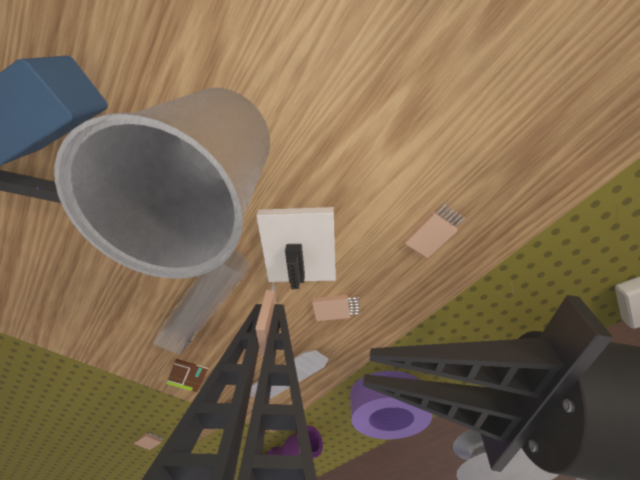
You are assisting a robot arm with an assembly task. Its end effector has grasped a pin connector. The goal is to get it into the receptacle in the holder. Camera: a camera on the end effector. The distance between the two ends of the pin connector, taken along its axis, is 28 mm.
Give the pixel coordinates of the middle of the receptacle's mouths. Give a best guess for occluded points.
(293, 276)
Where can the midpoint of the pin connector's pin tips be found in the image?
(274, 292)
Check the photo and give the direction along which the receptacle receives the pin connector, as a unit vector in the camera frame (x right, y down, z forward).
[0.02, -0.55, 0.84]
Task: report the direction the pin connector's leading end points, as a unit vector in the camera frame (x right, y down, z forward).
[0.05, -0.56, 0.82]
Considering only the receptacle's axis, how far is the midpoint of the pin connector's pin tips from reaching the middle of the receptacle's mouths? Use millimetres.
10.5 mm
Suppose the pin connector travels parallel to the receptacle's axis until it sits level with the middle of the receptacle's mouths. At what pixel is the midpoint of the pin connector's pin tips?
(277, 278)
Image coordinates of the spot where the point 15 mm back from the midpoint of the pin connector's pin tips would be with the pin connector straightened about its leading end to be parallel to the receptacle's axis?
(269, 317)
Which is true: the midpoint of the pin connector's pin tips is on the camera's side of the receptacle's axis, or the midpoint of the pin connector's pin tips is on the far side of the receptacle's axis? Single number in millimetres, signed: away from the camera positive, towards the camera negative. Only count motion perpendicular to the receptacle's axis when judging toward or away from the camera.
2.5
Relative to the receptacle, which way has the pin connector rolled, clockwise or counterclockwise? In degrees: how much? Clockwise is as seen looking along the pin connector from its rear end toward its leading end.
3 degrees clockwise
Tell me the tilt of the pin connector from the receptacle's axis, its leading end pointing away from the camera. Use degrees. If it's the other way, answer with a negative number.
-2
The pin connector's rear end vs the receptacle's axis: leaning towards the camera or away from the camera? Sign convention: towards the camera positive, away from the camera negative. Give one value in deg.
-2
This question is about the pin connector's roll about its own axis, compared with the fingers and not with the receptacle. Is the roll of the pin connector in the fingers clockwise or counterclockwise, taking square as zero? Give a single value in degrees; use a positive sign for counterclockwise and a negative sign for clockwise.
0
